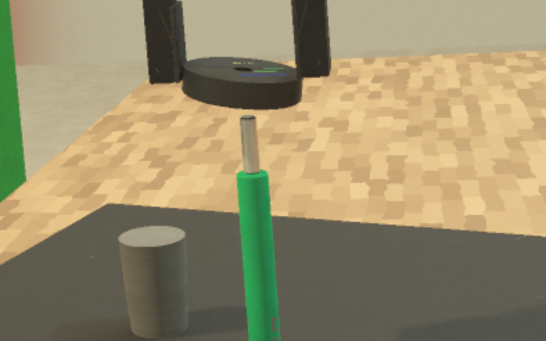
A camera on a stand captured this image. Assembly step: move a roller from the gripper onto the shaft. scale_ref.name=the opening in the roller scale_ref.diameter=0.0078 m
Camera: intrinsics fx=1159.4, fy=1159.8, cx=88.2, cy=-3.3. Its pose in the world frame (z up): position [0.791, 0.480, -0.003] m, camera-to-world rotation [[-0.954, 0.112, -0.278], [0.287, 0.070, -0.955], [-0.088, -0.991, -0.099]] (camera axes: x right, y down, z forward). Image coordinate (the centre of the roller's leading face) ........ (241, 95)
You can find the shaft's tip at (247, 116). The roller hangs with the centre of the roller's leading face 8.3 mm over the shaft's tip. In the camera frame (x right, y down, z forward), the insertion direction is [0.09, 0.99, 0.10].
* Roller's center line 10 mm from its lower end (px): (242, 71)
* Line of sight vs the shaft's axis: 78°
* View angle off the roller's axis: 77°
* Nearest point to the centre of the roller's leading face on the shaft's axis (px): (246, 96)
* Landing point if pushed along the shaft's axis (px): (242, 115)
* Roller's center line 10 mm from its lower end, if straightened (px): (239, 71)

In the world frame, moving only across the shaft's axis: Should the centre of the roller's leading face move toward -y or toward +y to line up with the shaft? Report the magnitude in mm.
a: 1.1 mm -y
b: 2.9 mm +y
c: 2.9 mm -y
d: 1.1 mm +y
b

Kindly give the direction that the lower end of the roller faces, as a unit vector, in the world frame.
[0.12, -0.09, -0.99]

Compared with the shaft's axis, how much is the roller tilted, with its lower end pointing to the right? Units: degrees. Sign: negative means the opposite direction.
-8

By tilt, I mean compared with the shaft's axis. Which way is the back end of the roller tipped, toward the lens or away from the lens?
Toward the lens

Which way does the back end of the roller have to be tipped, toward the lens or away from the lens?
Away from the lens

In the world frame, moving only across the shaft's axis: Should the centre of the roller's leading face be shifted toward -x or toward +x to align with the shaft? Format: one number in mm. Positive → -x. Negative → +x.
1.0

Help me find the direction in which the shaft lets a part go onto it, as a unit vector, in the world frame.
[0.00, 0.00, -1.00]

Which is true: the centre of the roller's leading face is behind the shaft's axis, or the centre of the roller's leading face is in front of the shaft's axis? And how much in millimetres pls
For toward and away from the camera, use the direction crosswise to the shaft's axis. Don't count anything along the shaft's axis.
Unclear from this view: probably between 4.0 mm in front and 8.0 mm behind. A closer look or another angle would help.
